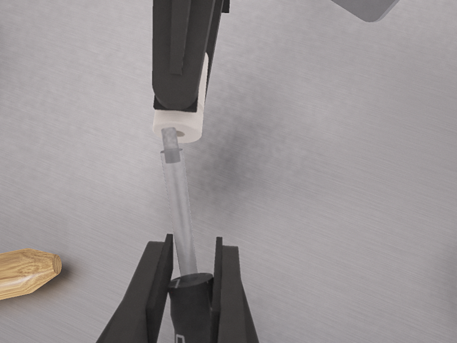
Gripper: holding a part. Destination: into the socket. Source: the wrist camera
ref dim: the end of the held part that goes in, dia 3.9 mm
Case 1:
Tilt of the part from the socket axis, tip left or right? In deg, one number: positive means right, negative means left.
-15
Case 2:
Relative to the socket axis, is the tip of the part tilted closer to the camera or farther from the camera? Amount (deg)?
closer, 10°
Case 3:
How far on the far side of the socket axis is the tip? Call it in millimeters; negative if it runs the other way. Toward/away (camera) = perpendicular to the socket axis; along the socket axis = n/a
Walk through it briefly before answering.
Tip at [168, 129], socket at [177, 133]
Gap along the axis ≈ 2.7 mm
Pushed straight in, it lands at [169, 120]
Its miss has a component of 12.6 px closer to the camera
Scale that way ≈ 1.53 px/mm
Offset = 12.6 / 1.53 = 8.2 mm
So: -8.2
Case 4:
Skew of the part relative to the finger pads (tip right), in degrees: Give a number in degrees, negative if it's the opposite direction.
-13
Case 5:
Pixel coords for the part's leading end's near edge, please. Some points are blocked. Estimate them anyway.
[168, 127]
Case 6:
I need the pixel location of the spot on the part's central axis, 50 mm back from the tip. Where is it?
[196, 323]
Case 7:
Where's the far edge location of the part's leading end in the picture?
[168, 130]
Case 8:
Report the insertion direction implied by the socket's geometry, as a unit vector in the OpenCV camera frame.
[0.05, -0.95, 0.30]
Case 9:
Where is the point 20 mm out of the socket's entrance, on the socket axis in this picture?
[169, 200]
